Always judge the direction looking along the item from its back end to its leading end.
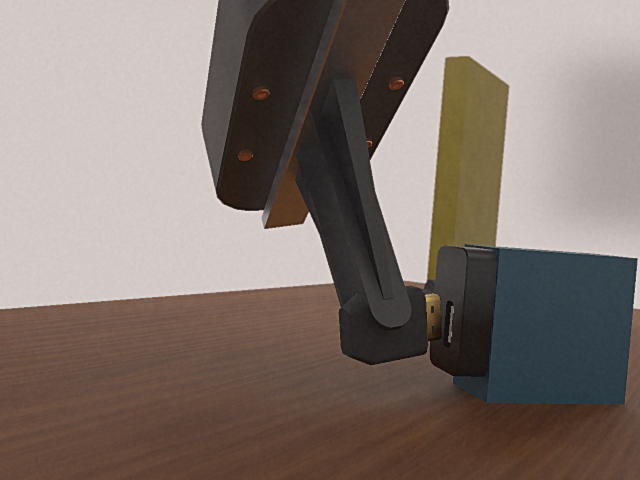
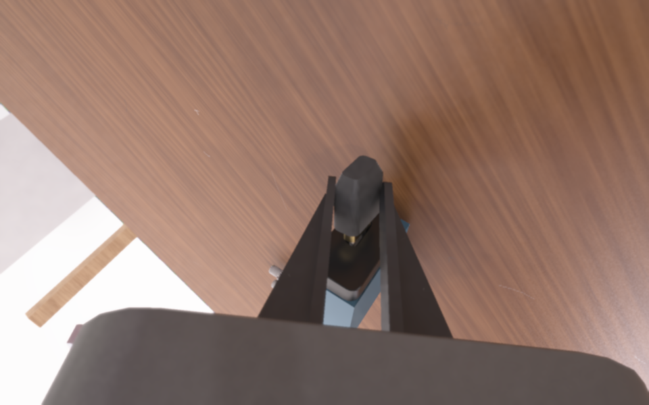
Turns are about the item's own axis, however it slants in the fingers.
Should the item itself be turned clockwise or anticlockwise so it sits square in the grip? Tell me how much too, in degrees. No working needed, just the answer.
Anticlockwise, 31 degrees
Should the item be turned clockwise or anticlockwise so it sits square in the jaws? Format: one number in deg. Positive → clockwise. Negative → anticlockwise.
-31
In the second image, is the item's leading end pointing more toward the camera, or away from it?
Away
